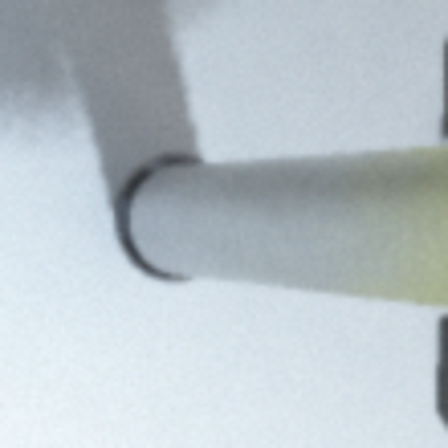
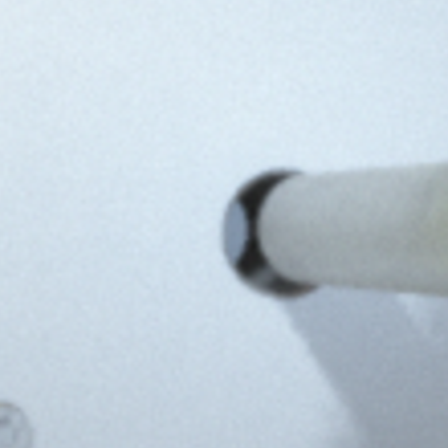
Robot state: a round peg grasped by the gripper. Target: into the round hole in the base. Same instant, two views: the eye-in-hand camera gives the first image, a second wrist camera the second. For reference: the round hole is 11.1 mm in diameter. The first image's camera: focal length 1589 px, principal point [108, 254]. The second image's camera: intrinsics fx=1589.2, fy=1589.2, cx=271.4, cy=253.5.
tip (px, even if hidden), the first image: [177, 220]
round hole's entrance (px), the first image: [175, 217]
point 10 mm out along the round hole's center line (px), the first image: [215, 218]
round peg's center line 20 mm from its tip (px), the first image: [260, 222]
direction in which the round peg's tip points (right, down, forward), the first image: [-0.29, -0.03, 0.96]
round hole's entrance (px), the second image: [284, 233]
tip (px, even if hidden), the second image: [306, 228]
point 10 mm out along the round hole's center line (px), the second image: [321, 235]
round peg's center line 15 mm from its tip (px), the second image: [371, 228]
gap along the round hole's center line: 3.4 mm
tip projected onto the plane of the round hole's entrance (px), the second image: [293, 228]
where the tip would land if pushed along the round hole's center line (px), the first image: [164, 219]
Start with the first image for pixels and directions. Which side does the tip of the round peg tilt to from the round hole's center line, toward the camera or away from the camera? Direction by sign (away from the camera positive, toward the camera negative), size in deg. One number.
1
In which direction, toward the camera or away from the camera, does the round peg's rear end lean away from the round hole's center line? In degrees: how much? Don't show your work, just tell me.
1° toward
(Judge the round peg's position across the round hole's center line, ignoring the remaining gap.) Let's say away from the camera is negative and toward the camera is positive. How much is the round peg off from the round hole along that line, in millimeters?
+1.1 mm
